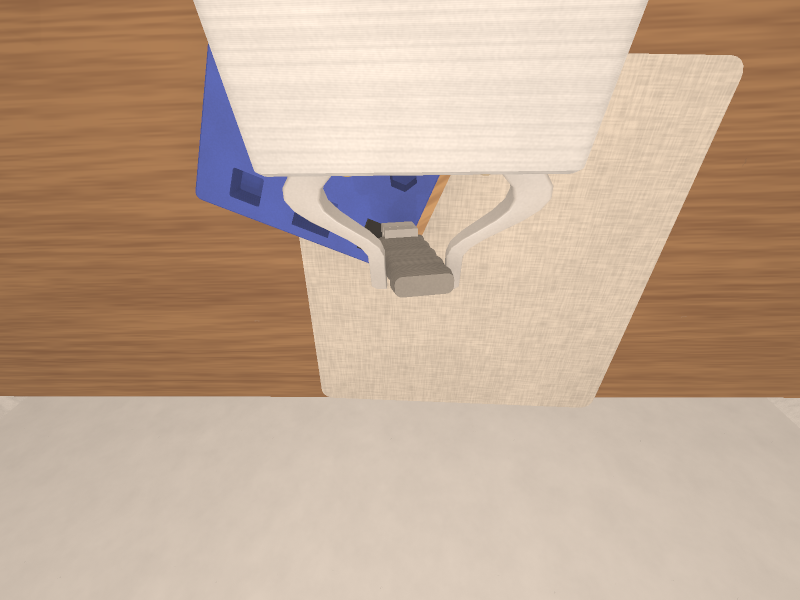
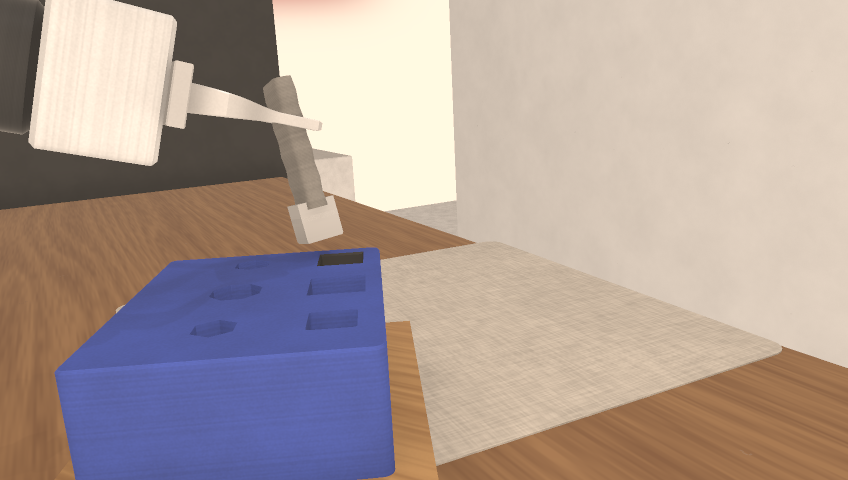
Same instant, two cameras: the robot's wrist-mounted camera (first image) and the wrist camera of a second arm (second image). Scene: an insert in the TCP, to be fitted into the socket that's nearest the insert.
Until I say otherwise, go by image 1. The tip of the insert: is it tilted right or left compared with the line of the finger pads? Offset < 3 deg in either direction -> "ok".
Left

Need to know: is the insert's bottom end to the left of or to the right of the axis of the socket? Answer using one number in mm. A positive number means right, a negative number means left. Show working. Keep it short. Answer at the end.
Tip at [396, 236], socket at [377, 239]
Gap along the axis ≈ 7.0 mm
Pushed straight in, it lands at [397, 231]
Its miss has a component of 17.8 px right
Scale that way ≈ 1.85 px/mm
Offset = 17.8 / 1.85 = 9.6 mm
Answer: 9.6

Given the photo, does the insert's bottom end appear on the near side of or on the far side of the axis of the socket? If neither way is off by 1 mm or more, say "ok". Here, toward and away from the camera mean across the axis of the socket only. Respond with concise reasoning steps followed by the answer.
Image 1: tip at [396, 236], socket at [377, 239]
Image 2: tip at [320, 238], socket at [340, 258]
Let g be the gap along the axis, d the offset away from image 1's camera, and s the offset to the right in image 1
s ≈ 9.6 mm
In image 1 it looks -3.7 mm out along the axis: 0.4 g + 0.92 d - 0.06 s = -3.7
In image 2 it looks 9.0 mm out along the axis: 0.97 g + 0.04 d + 0.25 s = 9.0
Solving: g = 7.1 mm, d = -6.5 mm
Answer: Near side

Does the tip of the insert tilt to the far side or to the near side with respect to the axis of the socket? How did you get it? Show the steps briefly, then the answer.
Tip at [396, 236]
50 mm back along its center line: [415, 269]
If it were straight, that would be at [391, 284]
The difference has a component of 18.0 px to the near side
At about 2.21 px/mm, that's 18.0 / 2.21 = 8.1 mm
Its rear end leans asin(8.1 / 50) = 9° that way, so its tip points to the far side
Answer: Far side

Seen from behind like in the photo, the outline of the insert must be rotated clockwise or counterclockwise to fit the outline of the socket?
clockwise

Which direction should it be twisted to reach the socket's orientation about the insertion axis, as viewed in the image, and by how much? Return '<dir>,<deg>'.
clockwise,23

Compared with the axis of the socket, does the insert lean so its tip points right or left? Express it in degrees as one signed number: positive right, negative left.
-9

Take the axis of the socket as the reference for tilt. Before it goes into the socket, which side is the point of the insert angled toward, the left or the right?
It's angled toward the left.
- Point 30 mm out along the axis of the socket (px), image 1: [372, 264]
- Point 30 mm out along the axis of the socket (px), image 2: [335, 186]
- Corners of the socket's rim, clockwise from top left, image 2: [321, 254], [361, 252], [361, 262], [319, 265]
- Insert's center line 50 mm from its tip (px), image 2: [287, 122]
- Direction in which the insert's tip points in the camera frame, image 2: [0.25, 0.96, 0.12]
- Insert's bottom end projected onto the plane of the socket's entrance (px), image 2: [322, 255]

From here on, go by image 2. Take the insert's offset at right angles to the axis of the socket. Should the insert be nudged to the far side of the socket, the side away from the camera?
No
